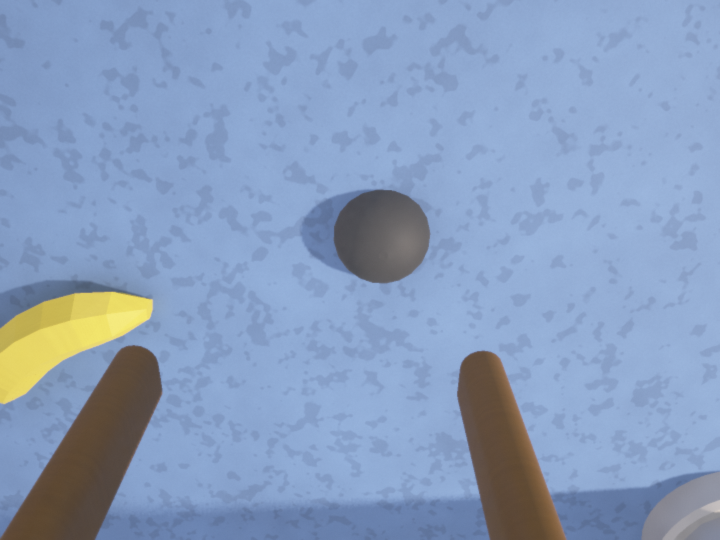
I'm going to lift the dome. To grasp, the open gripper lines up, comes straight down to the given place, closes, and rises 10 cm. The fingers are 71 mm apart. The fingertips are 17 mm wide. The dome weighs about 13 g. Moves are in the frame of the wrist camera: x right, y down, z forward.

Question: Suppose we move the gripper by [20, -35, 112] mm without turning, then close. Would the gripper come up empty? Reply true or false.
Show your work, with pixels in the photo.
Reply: Open fingertips: [296, 245] and [462, 248]
Their height above the table: 15 mm
Way in: clear.
The fingers overlap it by 7 mm from their tips.
They meet a corner or a slope.
That's too steep for friction to hold.
Answer: true
